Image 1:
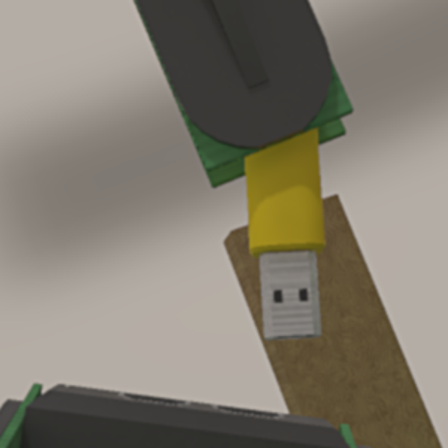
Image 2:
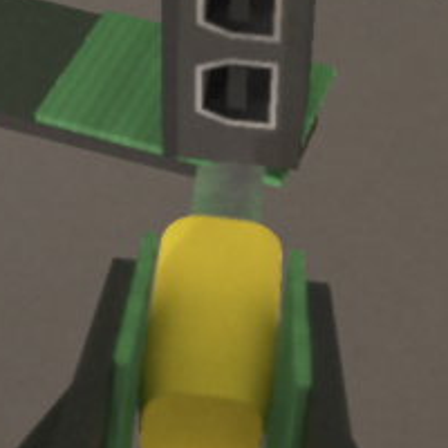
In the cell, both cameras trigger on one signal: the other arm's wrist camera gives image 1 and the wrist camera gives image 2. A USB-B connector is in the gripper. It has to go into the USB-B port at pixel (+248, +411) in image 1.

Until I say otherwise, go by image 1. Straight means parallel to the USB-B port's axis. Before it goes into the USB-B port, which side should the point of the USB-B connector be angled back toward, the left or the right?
It should be angled back toward the left.
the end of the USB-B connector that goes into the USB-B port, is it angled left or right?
right
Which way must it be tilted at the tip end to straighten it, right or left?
left
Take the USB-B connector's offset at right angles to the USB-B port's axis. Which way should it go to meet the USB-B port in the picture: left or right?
Left
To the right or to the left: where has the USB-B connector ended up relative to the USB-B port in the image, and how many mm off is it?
To the right, 5 mm
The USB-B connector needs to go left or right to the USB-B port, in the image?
Left
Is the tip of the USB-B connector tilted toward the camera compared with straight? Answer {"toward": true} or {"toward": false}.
{"toward": true}
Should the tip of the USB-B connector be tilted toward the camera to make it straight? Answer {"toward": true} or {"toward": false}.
{"toward": false}
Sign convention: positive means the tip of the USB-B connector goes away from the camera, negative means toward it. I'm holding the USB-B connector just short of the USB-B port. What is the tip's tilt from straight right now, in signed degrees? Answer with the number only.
-3
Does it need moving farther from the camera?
No.
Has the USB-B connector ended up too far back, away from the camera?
Yes
